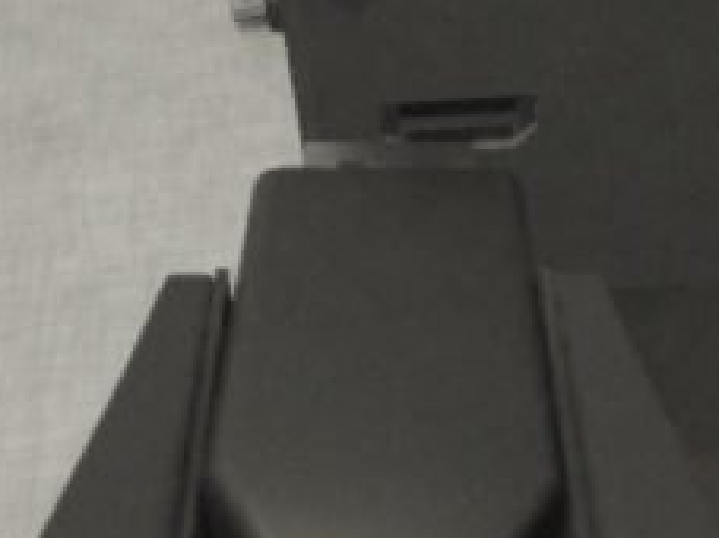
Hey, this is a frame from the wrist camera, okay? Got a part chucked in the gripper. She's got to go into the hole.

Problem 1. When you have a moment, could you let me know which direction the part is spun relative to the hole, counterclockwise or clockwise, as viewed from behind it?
Clockwise

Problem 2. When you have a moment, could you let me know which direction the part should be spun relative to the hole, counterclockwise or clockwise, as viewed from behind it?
Counterclockwise

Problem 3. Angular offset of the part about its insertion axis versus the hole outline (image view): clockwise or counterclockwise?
clockwise

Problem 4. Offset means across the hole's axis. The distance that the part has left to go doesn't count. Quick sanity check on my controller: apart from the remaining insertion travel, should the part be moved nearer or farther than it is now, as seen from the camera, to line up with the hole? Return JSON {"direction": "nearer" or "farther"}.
{"direction": "farther"}

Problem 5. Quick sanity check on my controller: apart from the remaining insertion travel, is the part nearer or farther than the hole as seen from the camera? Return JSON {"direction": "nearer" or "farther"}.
{"direction": "nearer"}

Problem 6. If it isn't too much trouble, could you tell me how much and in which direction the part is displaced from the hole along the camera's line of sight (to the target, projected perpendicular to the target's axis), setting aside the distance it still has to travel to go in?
2.0 mm toward the camera

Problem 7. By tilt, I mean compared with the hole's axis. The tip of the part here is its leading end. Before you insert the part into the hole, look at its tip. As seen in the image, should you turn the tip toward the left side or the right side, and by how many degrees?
The right side, 3 degrees

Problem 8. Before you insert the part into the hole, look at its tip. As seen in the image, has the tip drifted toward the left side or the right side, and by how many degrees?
The left side, 3 degrees

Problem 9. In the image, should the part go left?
No
